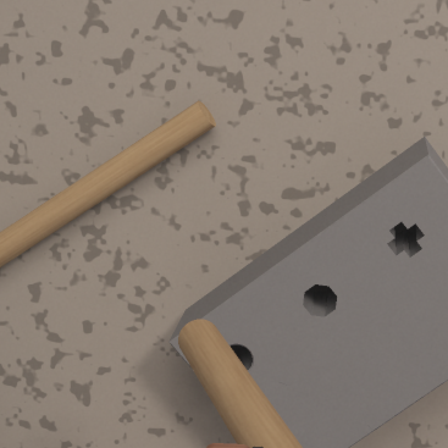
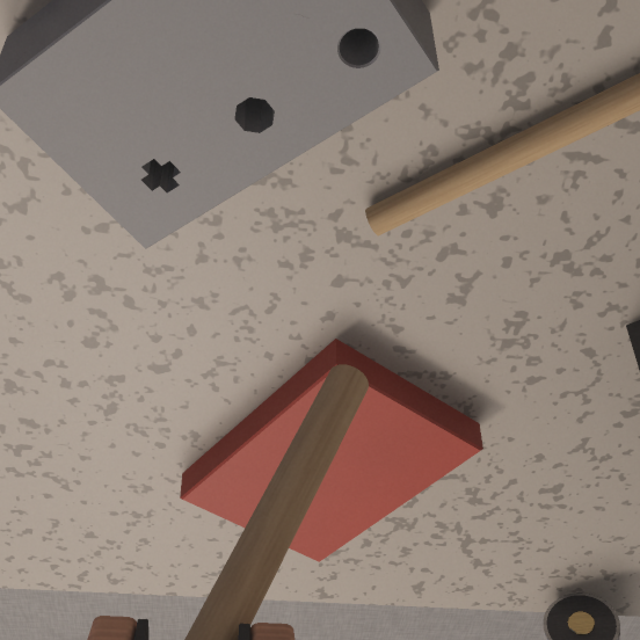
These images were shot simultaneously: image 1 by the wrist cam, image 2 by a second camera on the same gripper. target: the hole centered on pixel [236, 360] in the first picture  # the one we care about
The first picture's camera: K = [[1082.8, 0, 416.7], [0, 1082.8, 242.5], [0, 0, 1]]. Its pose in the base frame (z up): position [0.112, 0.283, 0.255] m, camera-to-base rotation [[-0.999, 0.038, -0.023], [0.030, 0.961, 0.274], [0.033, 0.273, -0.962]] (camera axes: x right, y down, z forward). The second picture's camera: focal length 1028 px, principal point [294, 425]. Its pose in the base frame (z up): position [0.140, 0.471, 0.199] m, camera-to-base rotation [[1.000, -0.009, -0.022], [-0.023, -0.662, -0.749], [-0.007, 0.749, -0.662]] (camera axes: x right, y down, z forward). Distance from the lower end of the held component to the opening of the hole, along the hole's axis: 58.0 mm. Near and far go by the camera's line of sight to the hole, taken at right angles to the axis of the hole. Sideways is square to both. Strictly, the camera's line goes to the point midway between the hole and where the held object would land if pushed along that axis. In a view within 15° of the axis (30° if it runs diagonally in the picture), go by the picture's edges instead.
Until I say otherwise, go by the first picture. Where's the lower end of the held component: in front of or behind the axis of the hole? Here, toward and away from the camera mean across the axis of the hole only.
In front
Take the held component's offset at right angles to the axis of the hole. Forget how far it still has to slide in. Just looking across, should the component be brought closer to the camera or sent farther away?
farther away
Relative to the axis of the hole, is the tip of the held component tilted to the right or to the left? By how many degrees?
Left, 20 deg
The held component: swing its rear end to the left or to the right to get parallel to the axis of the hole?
Left
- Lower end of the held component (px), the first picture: [198, 338]
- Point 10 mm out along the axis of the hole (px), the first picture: [230, 377]
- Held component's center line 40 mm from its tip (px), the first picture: [262, 436]
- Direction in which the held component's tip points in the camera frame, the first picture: [-0.40, -0.26, 0.88]
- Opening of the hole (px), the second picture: [359, 48]
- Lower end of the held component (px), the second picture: [348, 380]
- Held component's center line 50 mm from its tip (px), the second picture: [221, 624]
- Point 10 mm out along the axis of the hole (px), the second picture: [361, 76]
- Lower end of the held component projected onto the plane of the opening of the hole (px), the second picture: [340, 174]
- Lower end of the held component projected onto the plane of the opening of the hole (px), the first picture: [240, 245]
